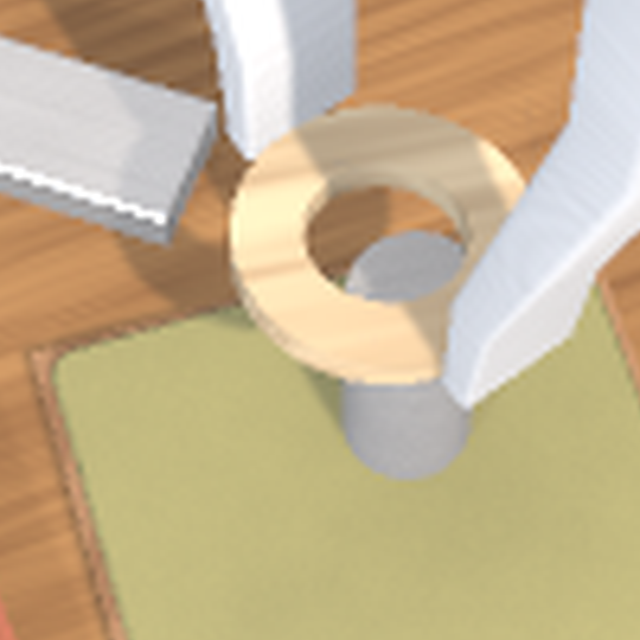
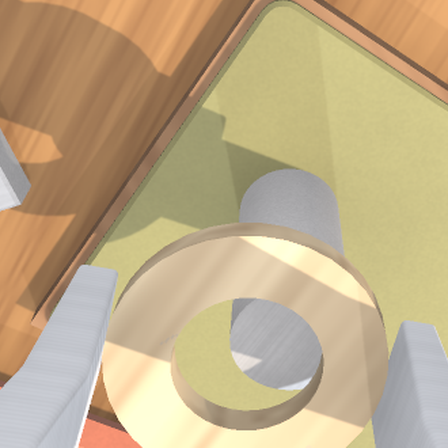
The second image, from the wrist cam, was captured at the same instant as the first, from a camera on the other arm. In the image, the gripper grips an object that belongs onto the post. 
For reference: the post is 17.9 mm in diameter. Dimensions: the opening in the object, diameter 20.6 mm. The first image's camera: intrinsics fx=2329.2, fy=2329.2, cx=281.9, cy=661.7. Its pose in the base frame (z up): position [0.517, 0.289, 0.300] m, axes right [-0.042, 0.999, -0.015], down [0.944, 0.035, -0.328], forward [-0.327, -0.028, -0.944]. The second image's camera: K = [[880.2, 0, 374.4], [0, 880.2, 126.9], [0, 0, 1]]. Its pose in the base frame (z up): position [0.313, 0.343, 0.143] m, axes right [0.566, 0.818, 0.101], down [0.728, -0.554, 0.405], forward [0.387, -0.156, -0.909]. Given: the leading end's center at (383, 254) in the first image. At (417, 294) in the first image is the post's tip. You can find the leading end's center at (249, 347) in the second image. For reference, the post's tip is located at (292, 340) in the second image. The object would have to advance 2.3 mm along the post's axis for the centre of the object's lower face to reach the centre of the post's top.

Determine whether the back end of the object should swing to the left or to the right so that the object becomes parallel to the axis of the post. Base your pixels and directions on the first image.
left
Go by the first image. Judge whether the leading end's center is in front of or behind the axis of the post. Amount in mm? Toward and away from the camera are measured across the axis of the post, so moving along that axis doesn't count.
behind, 4.2 mm
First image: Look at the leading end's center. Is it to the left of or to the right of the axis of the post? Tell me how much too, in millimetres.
left, 4.6 mm
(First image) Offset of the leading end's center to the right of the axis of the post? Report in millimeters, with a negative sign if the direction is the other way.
-4.6
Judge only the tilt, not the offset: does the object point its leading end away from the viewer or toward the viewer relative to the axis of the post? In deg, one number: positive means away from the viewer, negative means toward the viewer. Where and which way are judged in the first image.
-6
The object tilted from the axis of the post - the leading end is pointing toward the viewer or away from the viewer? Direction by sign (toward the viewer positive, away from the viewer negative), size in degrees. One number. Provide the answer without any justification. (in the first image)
6
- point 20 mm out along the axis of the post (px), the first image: (423, 212)
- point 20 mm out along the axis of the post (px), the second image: (295, 442)
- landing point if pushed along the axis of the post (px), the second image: (249, 337)
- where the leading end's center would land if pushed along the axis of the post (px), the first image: (382, 262)
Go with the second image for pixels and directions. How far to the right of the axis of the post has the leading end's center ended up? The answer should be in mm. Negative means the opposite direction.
-6.1
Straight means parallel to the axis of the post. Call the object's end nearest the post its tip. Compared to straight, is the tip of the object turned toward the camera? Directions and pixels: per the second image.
No
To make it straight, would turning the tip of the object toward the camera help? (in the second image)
Yes
